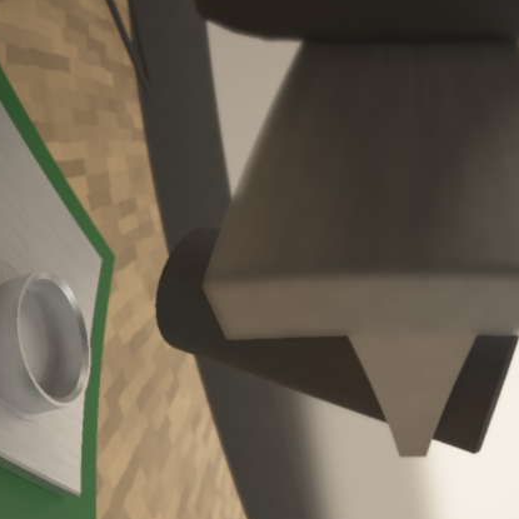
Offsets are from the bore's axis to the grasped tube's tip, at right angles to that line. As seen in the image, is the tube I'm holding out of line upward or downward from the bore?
upward
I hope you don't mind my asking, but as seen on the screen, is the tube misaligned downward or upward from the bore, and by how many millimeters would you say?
Upward, 4 mm
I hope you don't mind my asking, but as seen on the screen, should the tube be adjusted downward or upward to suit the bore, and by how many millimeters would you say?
Downward, 4 mm
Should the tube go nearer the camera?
Yes
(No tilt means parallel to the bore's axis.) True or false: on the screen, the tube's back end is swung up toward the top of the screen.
False
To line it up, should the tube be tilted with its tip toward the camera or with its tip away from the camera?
Tilt it 22.8° with its tip toward the camera.
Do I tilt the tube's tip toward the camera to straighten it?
Yes.
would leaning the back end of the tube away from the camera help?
yes
